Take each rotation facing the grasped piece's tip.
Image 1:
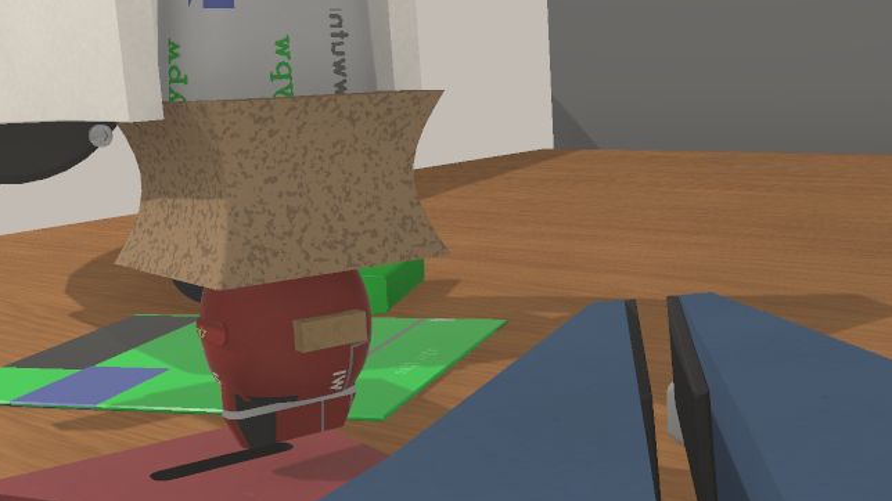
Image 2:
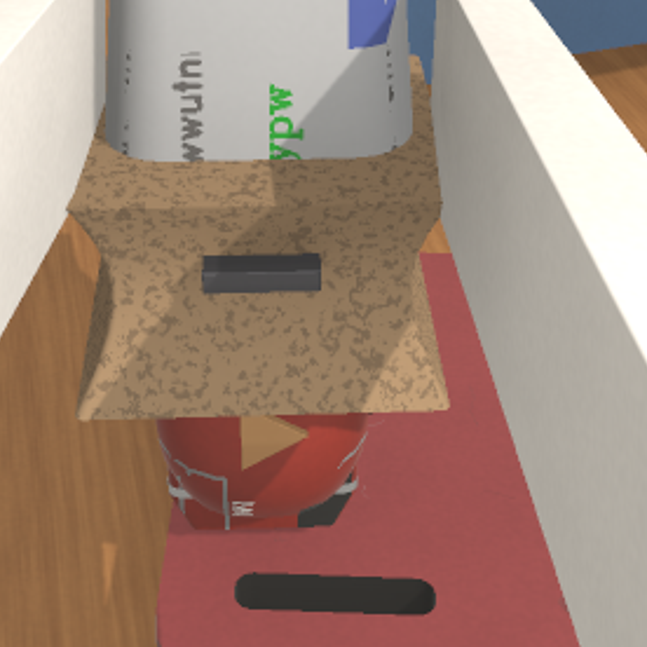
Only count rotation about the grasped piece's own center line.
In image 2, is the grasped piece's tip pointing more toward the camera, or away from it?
Away
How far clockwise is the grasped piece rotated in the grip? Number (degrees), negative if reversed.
+3.8
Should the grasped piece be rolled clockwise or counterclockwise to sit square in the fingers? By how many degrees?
Counterclockwise, 3.8°
